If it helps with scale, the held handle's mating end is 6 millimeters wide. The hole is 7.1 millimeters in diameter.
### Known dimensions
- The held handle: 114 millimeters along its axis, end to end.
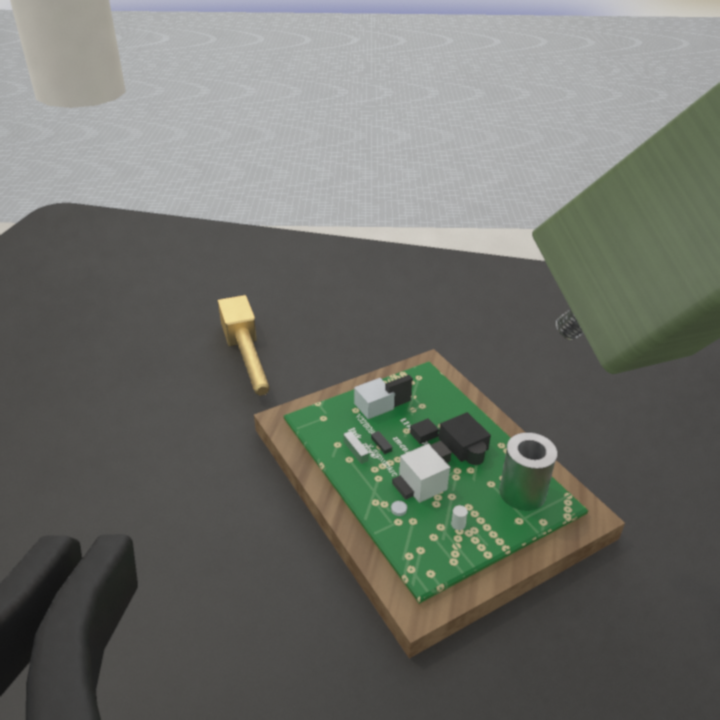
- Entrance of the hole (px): (532, 449)
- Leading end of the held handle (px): (565, 329)
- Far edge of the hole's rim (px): (534, 440)
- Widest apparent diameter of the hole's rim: 30 px
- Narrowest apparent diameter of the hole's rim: 20 px
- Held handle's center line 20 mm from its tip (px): (636, 279)
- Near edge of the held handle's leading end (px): (562, 337)
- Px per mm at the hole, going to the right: 4.2
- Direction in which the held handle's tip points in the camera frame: [-0.48, 0.46, 0.74]
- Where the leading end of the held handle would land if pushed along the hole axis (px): (540, 440)
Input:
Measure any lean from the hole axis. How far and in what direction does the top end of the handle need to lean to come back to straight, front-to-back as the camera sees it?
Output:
9° away from the camera
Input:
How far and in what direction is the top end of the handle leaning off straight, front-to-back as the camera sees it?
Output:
9° toward the camera
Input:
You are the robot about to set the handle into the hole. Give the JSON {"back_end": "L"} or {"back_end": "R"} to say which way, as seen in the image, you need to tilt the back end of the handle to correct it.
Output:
{"back_end": "L"}
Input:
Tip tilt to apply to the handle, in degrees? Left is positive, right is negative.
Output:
-33°
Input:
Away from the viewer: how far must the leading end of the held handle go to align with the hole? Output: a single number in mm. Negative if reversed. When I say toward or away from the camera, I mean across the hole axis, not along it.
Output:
-3.9
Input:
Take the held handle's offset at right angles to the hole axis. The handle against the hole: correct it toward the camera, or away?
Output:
toward the camera
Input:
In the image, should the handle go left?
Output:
Yes
